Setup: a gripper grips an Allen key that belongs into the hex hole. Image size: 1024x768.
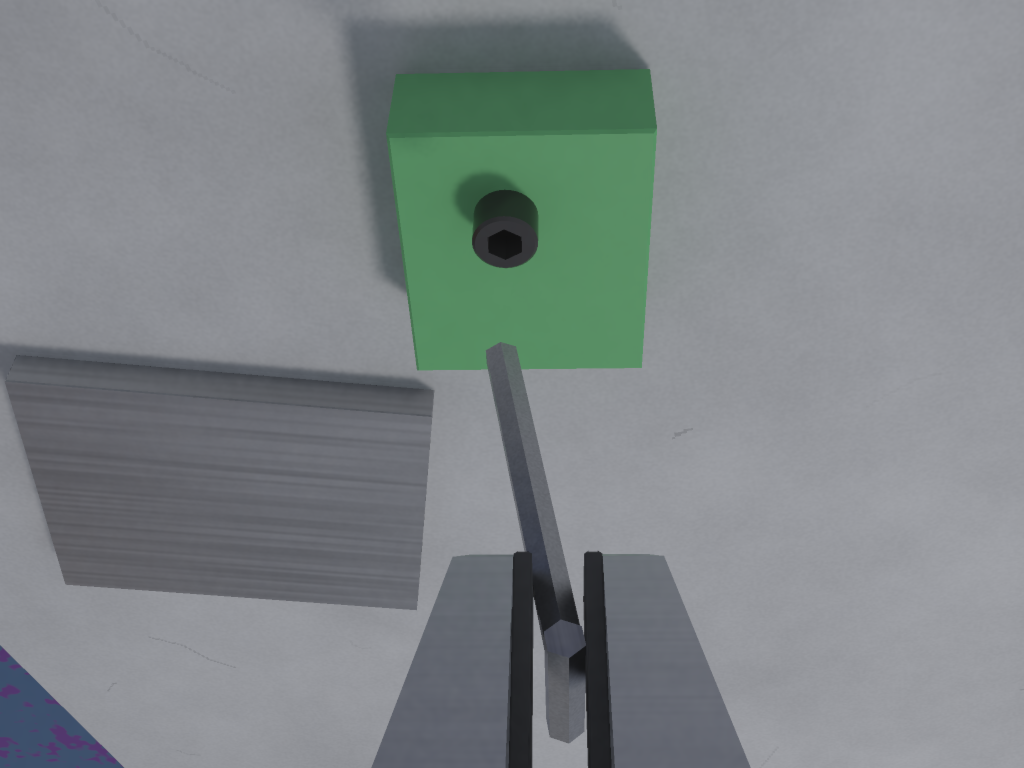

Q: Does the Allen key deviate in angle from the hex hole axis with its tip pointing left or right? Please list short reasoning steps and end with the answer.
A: Tip at (500, 353)
30 mm back along its center line: (547, 570)
If it were straight, that would be at (492, 574)
The difference has a component of 54.7 px right
At about 10.56 px/mm, that's 54.7 / 10.56 = 5.2 mm
Its back end leans asin(5.2 / 30) = 10° that way, so its tip points left
Answer: left

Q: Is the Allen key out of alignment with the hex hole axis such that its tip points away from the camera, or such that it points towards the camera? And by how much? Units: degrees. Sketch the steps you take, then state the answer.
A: If it were straight, the Allen key would be seen about 44° from end-on
It's seen about 44° from end-on
Its back end leans 44 - 44 = 0°
Answer: 0 degrees
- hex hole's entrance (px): (504, 244)
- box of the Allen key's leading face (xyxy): [485, 340, 516, 365]
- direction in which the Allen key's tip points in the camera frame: [-0.15, -0.70, 0.69]
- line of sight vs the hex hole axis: 39 degrees
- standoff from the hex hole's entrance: 19.2 mm
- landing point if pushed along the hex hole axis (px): (504, 244)
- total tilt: 10 degrees
